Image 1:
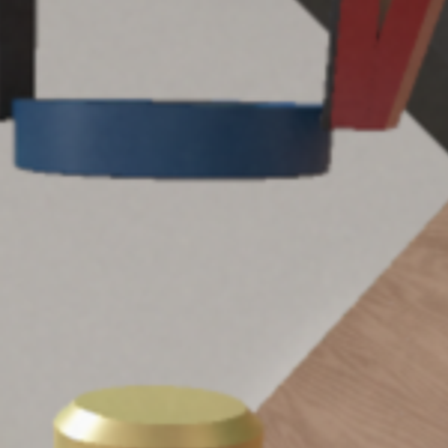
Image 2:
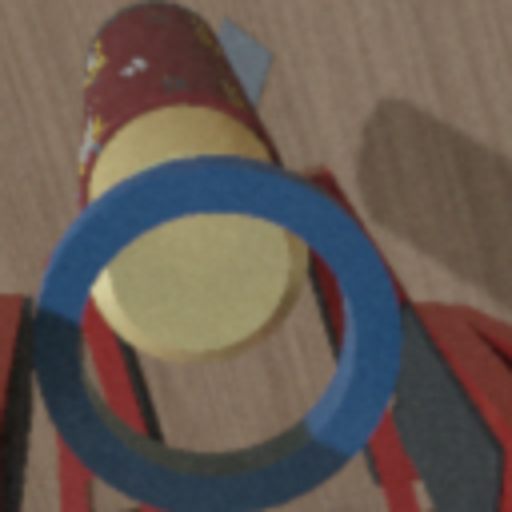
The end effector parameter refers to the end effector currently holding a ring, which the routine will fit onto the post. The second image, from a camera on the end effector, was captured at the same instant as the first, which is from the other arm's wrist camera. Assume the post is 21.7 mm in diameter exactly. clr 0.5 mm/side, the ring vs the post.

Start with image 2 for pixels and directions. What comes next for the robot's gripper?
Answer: It's lined up and straight, so guide it straight on.
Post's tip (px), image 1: [159, 403]
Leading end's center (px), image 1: [170, 169]
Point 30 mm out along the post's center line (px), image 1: [173, 85]
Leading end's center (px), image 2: [212, 327]
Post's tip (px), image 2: [198, 264]
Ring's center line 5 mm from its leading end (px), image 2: [216, 344]
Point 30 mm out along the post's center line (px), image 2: [218, 352]
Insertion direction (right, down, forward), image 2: [0.00, -0.29, 0.96]
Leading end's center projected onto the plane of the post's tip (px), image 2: [198, 264]
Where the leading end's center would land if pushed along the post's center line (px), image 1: [159, 403]
